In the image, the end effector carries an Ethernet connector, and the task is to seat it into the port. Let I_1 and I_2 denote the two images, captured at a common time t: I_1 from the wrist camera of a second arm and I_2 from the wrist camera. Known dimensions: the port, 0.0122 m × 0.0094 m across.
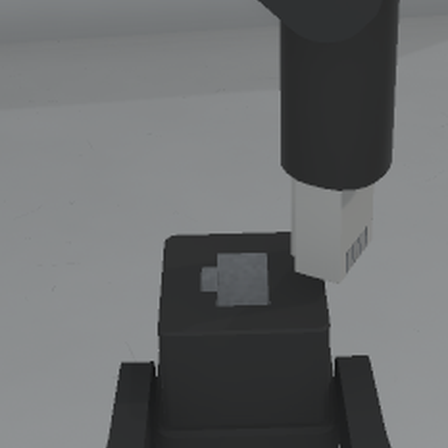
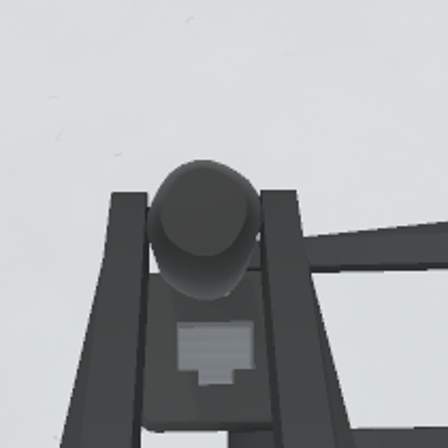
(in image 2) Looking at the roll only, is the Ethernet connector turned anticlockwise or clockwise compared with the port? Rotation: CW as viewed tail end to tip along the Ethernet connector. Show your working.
Across its tip, its midline runs from (173, 243) to (236, 277)
Matched to the port, that would run from (168, 260) to (240, 259)
So it's rolled about 29° clockwise
Answer: Clockwise

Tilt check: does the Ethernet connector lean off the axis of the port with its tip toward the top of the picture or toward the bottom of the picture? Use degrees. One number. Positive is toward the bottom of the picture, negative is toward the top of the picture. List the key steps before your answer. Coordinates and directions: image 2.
Tip at (204, 260)
50 mm back along its center line: (204, 214)
If it were straight, that would be at (204, 214)
The difference has a component of 0.0 px toward the top of the picture
At about 8.25 px/mm, that's 0.0 / 8.25 = 0.0 mm
Its tail end leans asin(0.0 / 50) = 0° that way
Answer: 0

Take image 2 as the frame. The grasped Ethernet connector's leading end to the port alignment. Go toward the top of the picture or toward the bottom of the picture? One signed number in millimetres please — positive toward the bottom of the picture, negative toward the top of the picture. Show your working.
Tip at (204, 260), port at (215, 345)
Gap along the axis ≈ 2.1 mm
Pushed straight in, it lands at (204, 261)
Its miss has a component of 83.8 px toward the top of the picture
Scale that way ≈ 6.48 px/mm
Offset = 83.8 / 6.48 = 12.9 mm
Answer: 12.9
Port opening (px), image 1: (242, 278)
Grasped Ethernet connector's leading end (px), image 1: (334, 257)
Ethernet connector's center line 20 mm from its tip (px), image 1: (336, 131)
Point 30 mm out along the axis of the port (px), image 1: (236, 85)
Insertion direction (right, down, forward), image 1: [0.03, 0.88, 0.47]
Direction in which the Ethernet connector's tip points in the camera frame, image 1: [0.03, 0.88, 0.47]
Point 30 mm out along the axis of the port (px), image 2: (217, 335)
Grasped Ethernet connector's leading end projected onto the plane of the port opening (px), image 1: (334, 269)
